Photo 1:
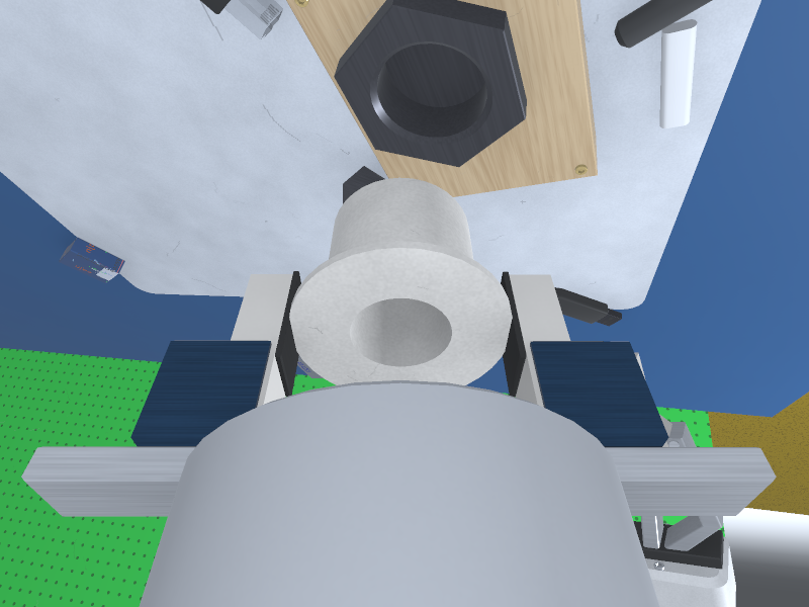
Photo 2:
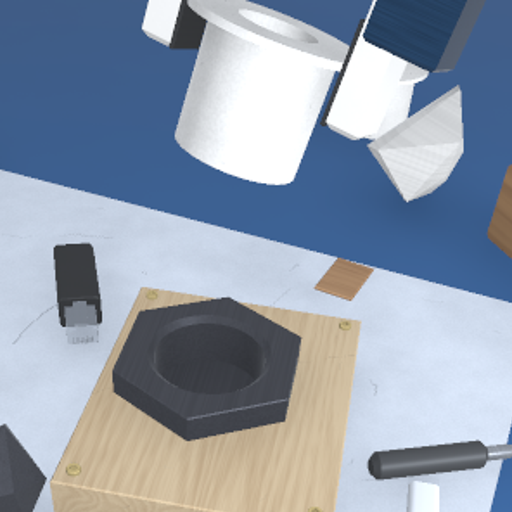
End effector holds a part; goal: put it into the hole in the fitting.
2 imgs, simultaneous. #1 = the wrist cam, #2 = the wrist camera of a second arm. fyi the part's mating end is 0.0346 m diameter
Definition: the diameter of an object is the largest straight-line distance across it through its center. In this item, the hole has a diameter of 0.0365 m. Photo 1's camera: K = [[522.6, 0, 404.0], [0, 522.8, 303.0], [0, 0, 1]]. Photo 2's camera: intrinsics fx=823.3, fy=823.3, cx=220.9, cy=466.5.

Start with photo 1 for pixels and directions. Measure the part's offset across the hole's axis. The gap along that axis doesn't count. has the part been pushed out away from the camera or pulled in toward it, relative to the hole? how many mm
pulled in toward the camera, 9 mm
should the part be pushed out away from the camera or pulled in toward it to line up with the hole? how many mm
pushed out away from the camera, 9 mm
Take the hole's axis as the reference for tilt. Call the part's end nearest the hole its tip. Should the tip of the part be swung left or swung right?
It should be swung right.
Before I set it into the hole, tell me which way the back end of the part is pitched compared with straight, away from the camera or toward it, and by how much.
Toward the camera by 17°
